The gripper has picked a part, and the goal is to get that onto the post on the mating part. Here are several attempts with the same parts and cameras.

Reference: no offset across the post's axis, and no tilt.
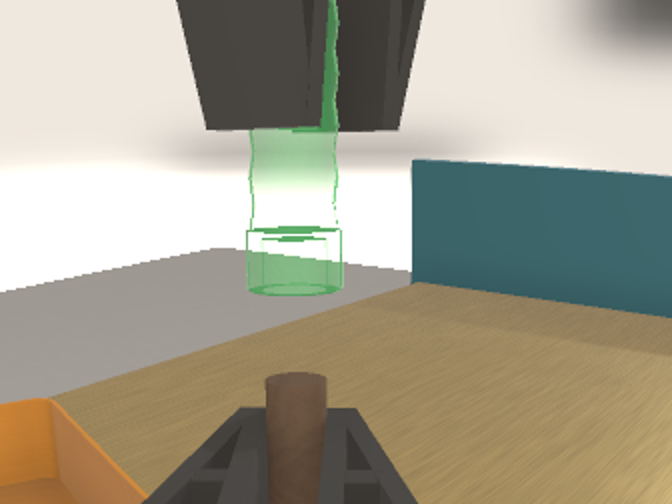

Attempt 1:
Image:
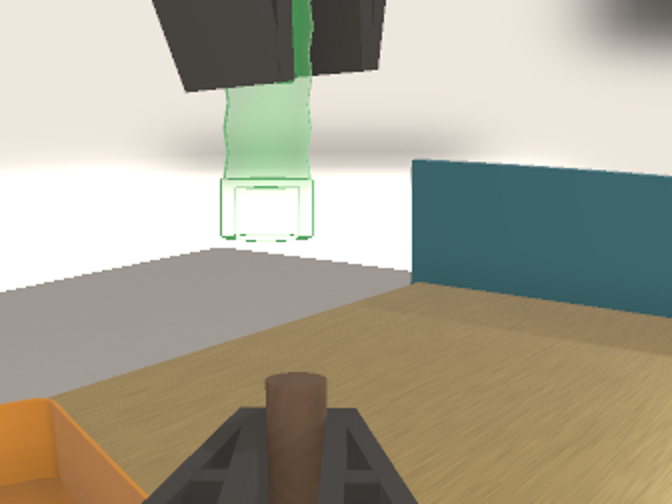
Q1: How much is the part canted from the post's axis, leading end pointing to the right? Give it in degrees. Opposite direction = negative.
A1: -0.8

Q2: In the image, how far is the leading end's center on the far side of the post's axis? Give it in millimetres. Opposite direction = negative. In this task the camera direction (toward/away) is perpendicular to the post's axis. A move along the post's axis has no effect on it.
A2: 3.4

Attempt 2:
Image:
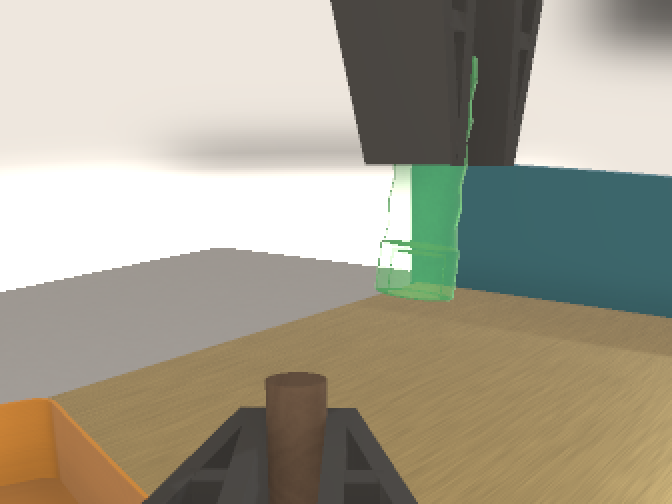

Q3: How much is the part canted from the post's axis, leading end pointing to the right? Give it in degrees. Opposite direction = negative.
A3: -6.6

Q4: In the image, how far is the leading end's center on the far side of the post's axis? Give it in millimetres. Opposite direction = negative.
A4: 28.4
